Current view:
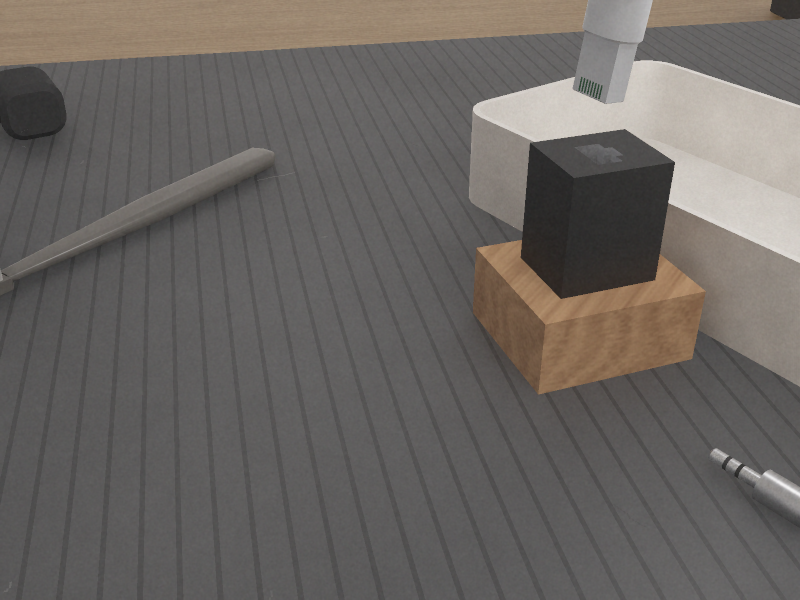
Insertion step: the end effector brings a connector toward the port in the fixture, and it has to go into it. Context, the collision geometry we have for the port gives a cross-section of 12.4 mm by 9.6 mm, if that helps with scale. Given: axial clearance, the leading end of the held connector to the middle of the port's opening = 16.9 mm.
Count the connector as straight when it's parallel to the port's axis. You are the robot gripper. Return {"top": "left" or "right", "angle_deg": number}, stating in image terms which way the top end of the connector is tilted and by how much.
{"top": "right", "angle_deg": 6}
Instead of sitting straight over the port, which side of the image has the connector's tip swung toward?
Left
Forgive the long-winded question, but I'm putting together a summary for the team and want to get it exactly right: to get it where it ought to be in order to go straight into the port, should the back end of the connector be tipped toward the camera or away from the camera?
Toward
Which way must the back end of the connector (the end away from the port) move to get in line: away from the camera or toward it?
Toward it
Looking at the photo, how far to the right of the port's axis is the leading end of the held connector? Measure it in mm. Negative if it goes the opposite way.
-1.9
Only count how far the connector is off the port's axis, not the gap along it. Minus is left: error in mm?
-1.9 mm
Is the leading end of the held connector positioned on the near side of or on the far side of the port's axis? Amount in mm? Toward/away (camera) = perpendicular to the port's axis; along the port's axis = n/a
3.6 mm to the near side
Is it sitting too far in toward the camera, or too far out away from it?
Too far in toward the camera
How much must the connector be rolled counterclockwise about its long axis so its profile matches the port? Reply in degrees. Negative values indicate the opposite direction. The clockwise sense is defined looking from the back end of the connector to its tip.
-15
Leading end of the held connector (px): [597, 96]
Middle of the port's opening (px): [598, 154]
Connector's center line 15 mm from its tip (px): [611, 36]
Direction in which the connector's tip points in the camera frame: [-0.13, 0.87, 0.48]
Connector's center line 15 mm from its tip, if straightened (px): [604, 36]
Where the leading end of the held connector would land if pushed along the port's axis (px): [590, 158]
